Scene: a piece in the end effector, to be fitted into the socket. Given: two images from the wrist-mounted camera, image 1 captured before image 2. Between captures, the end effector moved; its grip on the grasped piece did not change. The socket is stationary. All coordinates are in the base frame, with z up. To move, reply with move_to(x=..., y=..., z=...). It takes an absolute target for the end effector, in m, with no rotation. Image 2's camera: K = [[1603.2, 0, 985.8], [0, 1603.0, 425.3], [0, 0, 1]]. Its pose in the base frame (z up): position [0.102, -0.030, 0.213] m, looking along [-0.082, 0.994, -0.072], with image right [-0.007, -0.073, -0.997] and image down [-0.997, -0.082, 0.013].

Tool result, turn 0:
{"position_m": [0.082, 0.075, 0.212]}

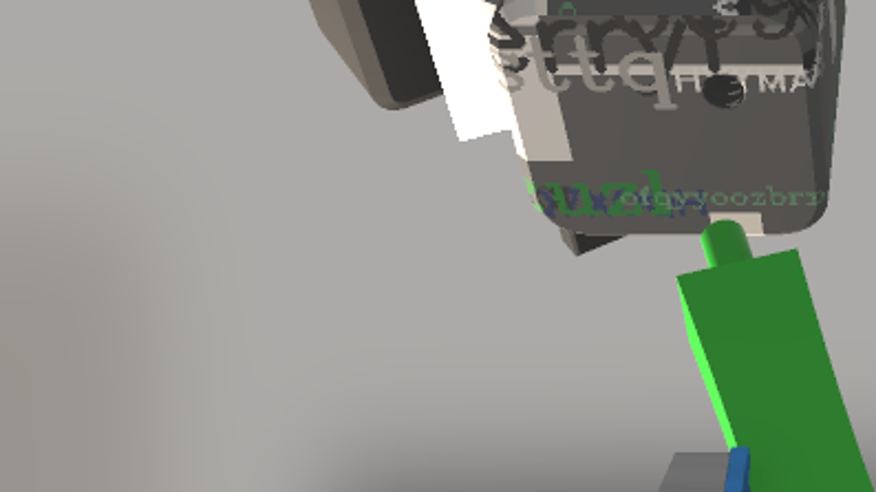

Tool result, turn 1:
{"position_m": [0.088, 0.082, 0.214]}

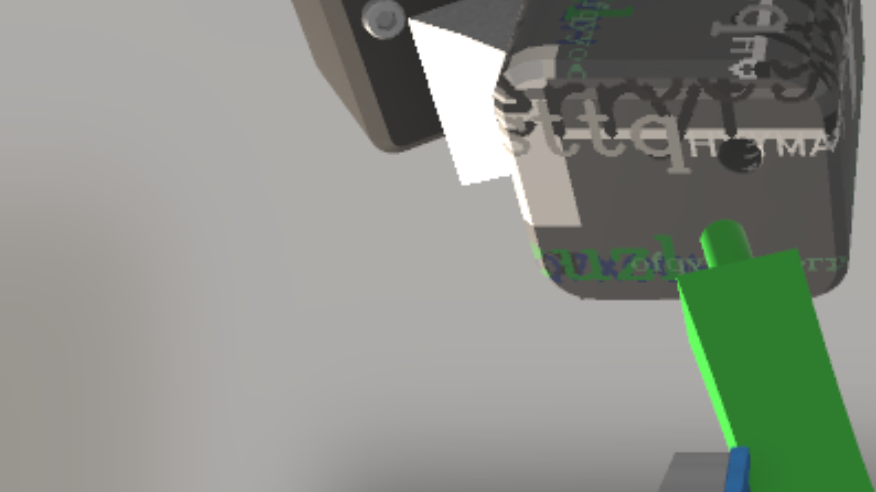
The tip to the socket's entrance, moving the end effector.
move_to(x=0.095, y=0.092, z=0.213)
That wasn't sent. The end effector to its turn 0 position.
move_to(x=0.082, y=0.075, z=0.212)
